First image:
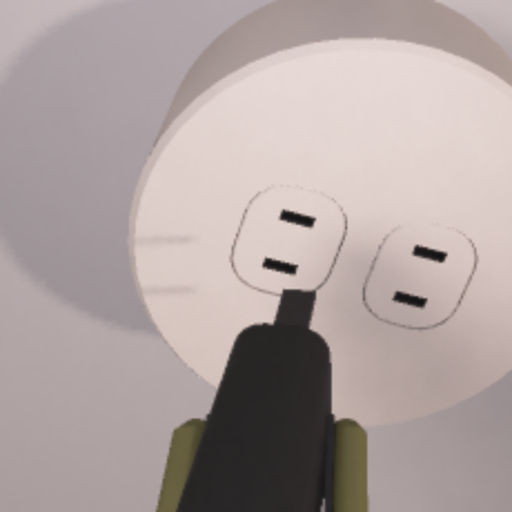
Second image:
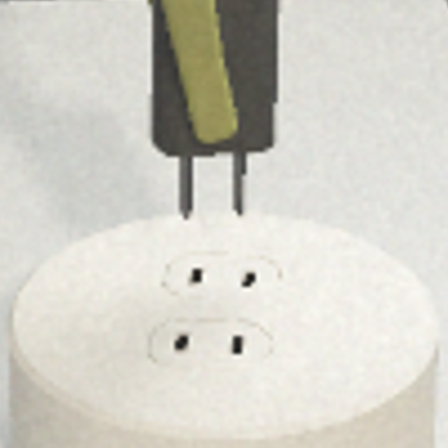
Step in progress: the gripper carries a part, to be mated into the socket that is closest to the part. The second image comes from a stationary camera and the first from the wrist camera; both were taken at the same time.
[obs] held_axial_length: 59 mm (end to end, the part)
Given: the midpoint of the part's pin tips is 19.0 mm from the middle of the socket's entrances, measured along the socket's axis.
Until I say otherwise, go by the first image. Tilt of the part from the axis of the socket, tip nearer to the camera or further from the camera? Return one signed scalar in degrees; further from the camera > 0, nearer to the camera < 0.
2

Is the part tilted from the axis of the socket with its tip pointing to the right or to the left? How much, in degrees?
8° right

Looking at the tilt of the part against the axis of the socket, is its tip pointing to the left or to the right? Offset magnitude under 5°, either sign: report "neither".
Right

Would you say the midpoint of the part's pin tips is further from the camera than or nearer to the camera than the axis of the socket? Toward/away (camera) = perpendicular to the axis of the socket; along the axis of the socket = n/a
Further

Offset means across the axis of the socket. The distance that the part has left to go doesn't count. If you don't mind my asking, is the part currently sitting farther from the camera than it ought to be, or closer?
farther

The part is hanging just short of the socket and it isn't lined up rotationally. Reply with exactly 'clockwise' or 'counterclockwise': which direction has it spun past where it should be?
counterclockwise

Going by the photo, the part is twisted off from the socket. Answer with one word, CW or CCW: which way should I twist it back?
CW

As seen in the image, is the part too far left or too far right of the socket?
Too far right

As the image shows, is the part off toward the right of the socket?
Yes

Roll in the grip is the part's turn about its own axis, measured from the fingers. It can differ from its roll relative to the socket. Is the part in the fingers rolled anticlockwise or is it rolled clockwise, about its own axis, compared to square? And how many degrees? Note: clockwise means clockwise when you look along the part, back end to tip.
0°

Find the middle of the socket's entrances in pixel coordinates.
(288, 242)

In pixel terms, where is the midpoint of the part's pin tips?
(300, 320)

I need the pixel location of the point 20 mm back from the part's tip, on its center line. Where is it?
(280, 403)

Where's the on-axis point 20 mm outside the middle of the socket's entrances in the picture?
(283, 310)

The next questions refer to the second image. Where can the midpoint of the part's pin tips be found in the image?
(211, 214)

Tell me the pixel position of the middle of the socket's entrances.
(222, 277)

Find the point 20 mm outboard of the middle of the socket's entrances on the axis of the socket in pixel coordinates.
(222, 203)

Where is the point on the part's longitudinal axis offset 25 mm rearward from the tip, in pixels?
(213, 113)

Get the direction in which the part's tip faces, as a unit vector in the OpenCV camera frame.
[-0.02, 0.97, 0.24]

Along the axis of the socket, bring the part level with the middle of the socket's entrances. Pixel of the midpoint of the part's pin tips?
(211, 285)

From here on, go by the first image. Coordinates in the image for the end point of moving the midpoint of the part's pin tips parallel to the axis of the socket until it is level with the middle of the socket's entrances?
(303, 255)

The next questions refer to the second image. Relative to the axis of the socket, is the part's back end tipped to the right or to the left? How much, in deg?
1° right
